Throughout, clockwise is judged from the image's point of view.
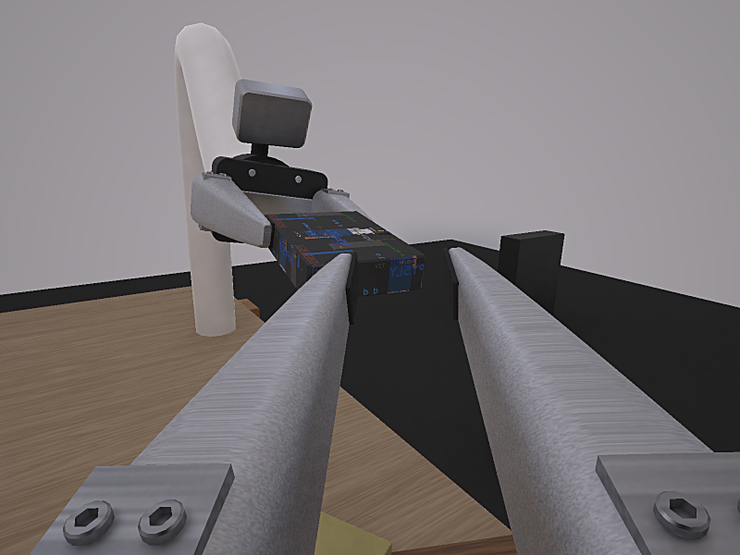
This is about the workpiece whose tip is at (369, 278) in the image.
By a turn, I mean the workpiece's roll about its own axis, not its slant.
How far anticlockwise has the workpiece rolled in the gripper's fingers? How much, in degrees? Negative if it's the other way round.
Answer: 8.1

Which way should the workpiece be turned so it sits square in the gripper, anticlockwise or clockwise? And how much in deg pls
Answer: Clockwise, 8.1°
